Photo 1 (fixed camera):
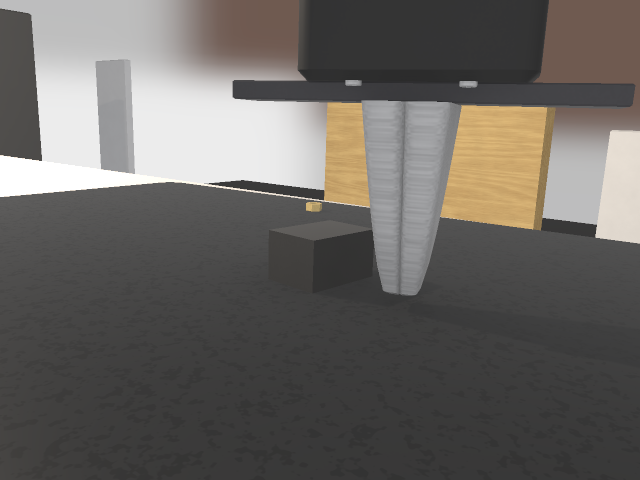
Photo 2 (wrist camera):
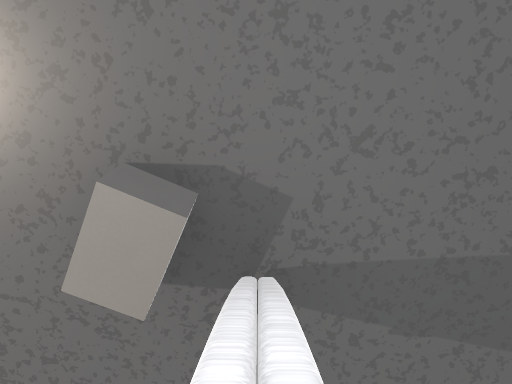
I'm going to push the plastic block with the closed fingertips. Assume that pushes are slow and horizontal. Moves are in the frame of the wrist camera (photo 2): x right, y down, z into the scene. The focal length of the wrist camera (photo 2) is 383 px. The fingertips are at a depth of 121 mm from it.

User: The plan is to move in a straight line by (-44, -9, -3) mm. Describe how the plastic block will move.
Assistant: It slides, and turns clockwise by about 55° (seen from above).
